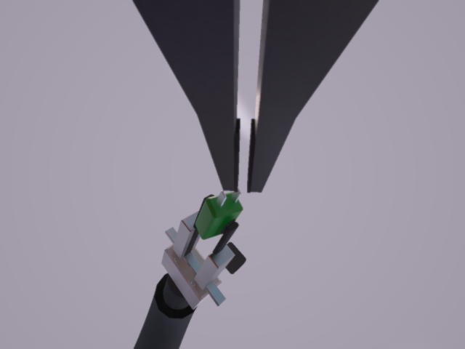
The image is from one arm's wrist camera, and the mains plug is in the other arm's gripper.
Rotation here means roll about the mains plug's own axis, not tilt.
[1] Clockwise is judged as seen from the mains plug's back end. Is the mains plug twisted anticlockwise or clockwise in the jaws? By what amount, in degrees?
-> 16° anticlockwise
